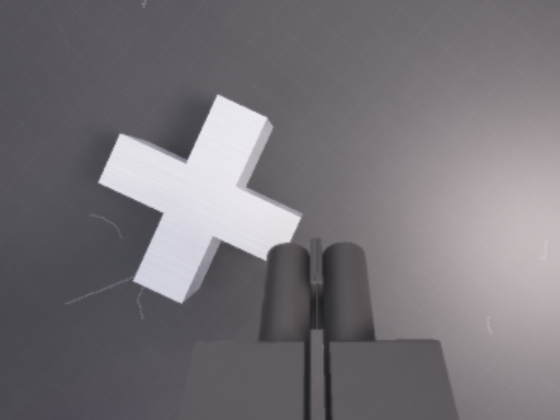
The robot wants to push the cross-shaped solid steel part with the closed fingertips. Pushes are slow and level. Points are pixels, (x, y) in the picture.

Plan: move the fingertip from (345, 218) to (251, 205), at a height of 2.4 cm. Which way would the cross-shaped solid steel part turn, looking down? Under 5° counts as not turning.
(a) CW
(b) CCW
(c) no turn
c

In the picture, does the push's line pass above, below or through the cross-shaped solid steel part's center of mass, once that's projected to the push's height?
Through it

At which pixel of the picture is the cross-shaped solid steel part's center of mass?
(207, 199)

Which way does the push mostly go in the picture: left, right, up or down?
left
